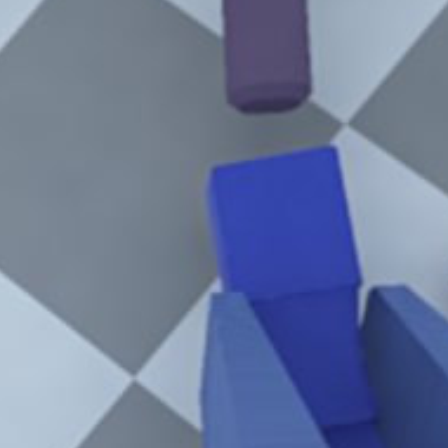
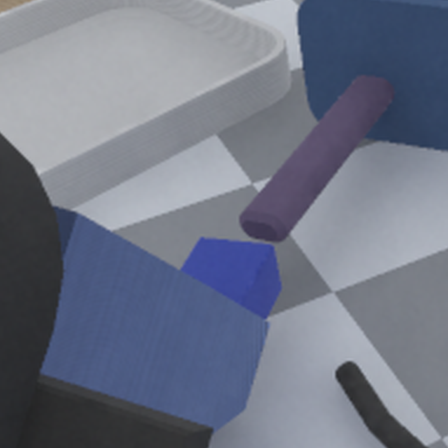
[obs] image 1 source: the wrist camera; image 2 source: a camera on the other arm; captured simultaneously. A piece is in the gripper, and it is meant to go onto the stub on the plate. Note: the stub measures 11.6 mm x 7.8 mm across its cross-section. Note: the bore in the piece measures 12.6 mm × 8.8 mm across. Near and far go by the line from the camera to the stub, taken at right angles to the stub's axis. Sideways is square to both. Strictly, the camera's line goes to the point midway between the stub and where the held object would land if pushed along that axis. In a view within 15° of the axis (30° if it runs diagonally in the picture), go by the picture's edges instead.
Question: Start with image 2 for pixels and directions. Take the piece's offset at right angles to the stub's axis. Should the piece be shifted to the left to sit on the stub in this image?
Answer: Yes
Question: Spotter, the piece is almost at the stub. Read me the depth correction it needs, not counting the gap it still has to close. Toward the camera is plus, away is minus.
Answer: +2.2 mm
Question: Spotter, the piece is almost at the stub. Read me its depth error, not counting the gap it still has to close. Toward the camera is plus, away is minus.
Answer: -2.2 mm
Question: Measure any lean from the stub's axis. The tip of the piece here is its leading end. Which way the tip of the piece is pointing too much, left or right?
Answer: It points too much to the left.
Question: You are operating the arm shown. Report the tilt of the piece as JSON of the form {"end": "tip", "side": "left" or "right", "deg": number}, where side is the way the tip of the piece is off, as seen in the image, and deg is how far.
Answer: {"end": "tip", "side": "left", "deg": 7.2}
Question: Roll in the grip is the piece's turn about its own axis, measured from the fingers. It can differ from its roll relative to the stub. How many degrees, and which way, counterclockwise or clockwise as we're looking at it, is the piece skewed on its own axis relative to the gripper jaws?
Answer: 7.6 degrees counterclockwise
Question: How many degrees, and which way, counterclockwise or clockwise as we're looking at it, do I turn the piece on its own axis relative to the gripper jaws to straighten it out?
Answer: 7.6 degrees clockwise
